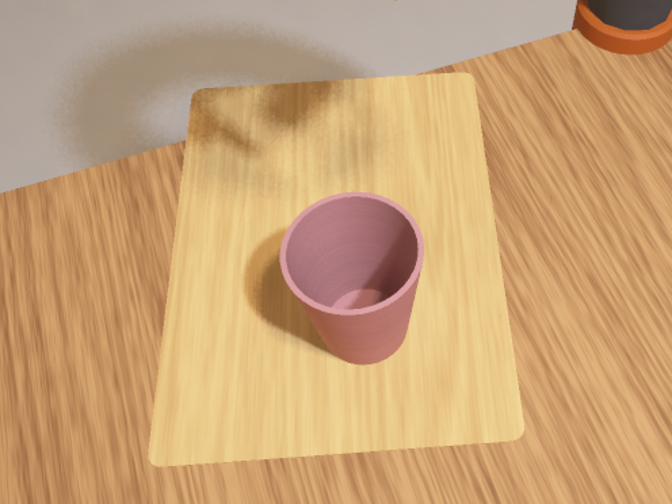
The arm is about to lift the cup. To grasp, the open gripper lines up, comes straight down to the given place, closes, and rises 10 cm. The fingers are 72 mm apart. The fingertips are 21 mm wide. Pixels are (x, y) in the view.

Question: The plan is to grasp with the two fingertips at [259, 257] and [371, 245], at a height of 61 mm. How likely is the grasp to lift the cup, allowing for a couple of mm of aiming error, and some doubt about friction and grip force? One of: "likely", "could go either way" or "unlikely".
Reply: unlikely
